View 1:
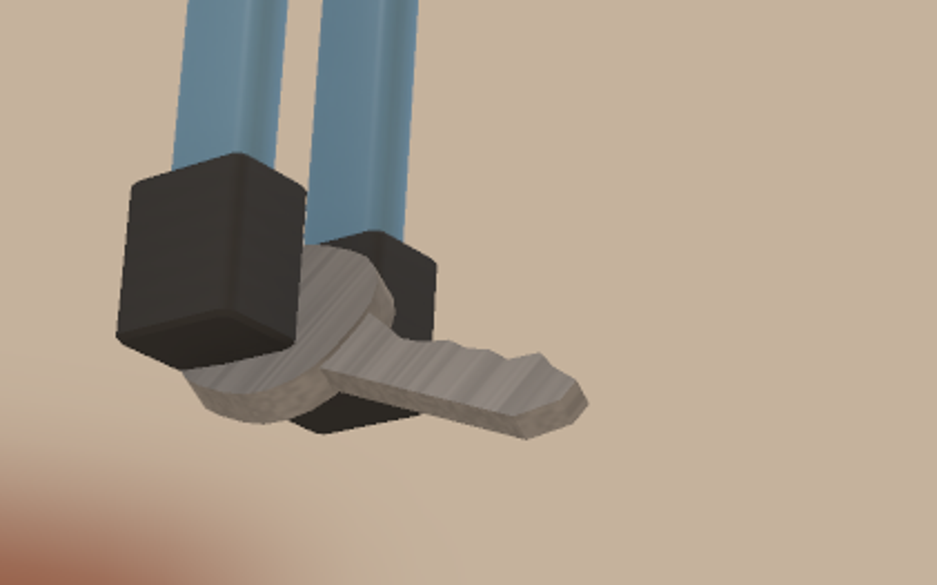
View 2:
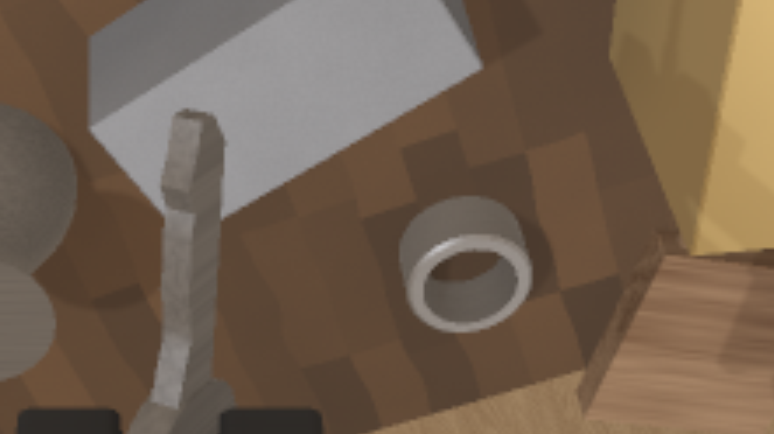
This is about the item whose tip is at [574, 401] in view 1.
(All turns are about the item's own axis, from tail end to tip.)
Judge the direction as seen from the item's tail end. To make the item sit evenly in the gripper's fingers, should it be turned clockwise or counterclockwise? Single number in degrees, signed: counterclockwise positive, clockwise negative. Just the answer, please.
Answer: -27

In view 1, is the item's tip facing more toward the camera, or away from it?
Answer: toward

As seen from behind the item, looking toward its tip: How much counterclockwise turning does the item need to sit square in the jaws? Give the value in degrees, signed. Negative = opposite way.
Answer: -27

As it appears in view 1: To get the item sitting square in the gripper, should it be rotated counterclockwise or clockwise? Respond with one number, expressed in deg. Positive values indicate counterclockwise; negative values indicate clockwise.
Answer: +27

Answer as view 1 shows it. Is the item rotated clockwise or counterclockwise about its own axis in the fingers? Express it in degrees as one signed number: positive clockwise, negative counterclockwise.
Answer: +27
